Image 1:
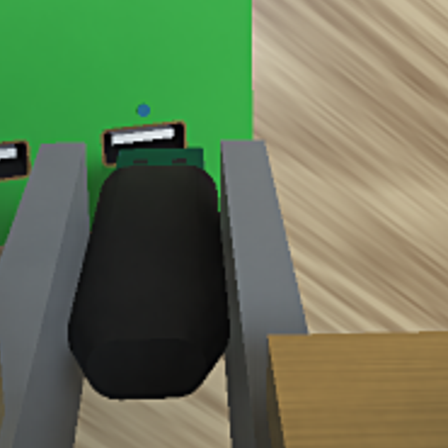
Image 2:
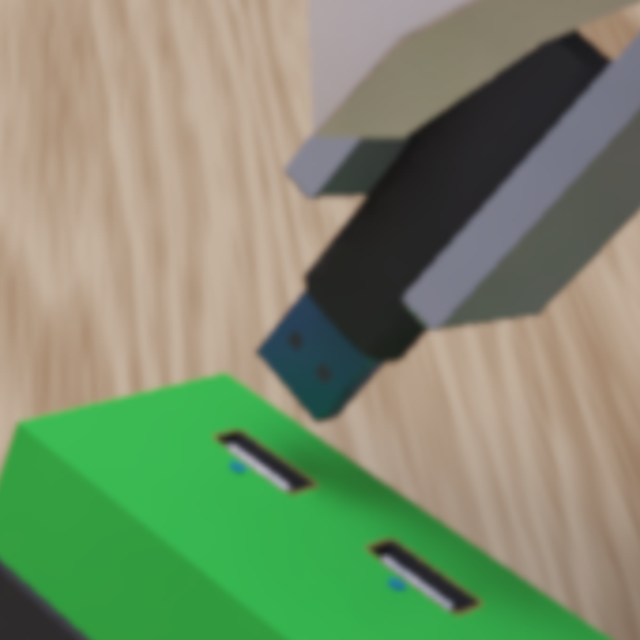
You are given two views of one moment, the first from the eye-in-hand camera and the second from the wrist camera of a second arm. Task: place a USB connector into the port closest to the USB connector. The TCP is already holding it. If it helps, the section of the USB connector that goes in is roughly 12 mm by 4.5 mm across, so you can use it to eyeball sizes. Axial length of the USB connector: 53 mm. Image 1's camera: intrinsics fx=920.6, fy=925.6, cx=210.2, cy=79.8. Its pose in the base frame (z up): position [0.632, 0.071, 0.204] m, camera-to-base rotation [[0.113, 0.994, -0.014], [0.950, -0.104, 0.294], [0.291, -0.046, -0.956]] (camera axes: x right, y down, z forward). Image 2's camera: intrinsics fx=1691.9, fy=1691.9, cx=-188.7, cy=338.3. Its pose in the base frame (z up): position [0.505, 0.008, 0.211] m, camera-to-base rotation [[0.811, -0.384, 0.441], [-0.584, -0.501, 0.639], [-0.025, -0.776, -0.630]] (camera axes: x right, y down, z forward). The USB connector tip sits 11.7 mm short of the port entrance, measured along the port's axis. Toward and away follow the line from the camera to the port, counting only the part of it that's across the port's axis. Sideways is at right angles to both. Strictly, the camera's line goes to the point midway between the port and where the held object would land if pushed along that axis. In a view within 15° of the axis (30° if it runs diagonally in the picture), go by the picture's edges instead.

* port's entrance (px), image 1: (144, 143)
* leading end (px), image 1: (161, 162)
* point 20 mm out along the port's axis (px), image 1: (181, 189)
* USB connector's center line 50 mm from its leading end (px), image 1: (147, 353)
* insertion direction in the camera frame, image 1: [-0.31, -0.25, 0.92]
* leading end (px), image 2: (295, 385)
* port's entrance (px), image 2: (264, 460)
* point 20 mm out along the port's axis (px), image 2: (321, 323)
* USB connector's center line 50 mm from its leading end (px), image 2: (562, 65)
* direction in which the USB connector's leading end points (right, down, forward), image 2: [-0.36, 0.67, 0.64]
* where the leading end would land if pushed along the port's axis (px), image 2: (262, 464)
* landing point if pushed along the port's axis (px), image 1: (141, 137)
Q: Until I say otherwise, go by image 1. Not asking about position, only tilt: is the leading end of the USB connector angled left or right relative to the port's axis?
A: right
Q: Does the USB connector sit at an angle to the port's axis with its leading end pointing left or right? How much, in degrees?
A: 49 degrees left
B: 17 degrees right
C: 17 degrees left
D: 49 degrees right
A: B
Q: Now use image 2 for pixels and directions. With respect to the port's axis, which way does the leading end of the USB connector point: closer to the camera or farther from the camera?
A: farther
